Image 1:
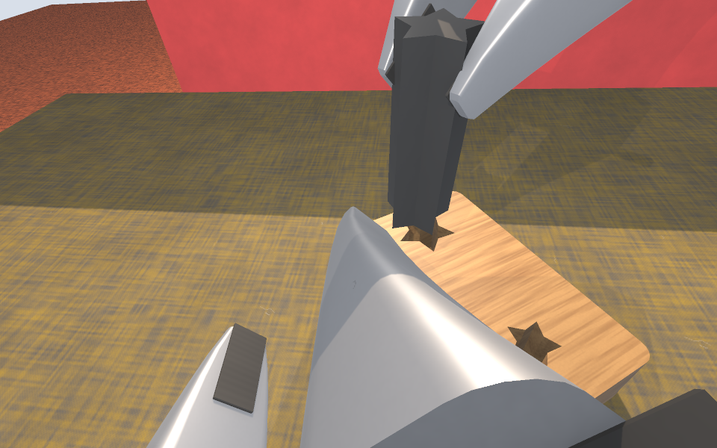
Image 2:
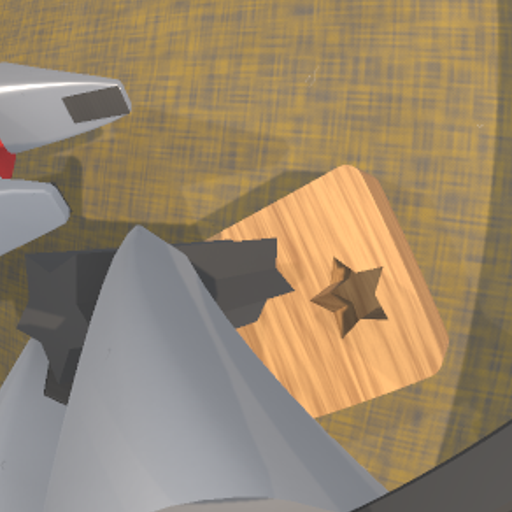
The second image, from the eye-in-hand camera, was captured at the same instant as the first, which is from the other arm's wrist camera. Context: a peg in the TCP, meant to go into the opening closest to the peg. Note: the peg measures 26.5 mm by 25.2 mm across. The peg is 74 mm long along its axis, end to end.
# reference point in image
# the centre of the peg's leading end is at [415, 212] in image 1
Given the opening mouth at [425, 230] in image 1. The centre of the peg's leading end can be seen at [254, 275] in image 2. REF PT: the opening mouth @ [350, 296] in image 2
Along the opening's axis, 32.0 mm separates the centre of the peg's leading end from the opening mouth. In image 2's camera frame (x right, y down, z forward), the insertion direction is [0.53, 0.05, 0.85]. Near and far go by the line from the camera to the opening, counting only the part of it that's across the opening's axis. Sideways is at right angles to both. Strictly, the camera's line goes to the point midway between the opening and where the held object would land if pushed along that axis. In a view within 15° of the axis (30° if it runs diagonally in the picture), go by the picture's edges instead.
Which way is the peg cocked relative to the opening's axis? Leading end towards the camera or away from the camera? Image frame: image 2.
Towards
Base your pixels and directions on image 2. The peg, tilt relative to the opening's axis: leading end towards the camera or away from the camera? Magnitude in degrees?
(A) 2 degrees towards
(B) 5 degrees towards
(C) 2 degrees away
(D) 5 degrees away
B
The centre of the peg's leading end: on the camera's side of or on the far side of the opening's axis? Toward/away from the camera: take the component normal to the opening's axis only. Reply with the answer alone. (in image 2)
Far side
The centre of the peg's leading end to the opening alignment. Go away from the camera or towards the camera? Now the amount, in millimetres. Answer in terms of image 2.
Towards, 17 mm
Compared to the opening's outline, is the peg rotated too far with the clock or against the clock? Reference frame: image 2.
against
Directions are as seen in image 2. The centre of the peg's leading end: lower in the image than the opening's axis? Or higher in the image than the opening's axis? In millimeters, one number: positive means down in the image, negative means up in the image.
-16
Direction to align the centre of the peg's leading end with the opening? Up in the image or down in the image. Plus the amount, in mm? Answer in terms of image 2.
Down, 16 mm
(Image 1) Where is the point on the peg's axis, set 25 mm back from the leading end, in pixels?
[421, 166]
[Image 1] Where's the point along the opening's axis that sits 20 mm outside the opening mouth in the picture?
[427, 201]
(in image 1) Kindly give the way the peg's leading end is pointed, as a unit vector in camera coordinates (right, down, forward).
[0.03, 0.68, 0.74]
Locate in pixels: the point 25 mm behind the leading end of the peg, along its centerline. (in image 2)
[206, 285]
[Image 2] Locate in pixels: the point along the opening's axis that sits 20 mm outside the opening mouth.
[334, 304]
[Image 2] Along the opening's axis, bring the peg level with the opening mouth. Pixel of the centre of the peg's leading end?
[293, 268]
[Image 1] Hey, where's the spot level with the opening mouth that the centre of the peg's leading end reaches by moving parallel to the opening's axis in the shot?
[413, 262]
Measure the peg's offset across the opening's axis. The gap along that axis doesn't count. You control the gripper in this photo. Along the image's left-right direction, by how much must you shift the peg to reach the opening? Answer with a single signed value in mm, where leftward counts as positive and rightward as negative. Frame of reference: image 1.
-5 mm
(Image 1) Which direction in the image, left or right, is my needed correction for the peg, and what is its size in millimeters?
Right, 5 mm
